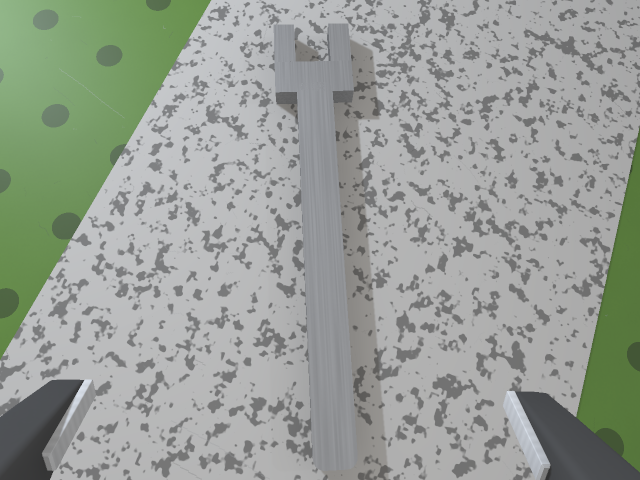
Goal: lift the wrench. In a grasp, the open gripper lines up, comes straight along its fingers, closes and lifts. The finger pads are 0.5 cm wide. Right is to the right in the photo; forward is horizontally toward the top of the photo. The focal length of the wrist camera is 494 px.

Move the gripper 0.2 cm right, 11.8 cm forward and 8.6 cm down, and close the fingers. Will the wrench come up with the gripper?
Yes

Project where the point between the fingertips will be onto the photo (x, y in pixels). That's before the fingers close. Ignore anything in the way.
[309, 120]

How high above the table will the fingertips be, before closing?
0.9 cm

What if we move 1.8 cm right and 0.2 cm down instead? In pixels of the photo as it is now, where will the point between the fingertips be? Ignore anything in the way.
[385, 392]

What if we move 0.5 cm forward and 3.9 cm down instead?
[302, 375]

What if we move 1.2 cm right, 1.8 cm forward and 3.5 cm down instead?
[342, 330]

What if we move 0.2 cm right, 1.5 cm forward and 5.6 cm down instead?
[307, 345]

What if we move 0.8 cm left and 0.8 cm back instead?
[261, 432]

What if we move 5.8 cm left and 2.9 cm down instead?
[84, 393]

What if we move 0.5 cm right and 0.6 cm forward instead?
[324, 365]
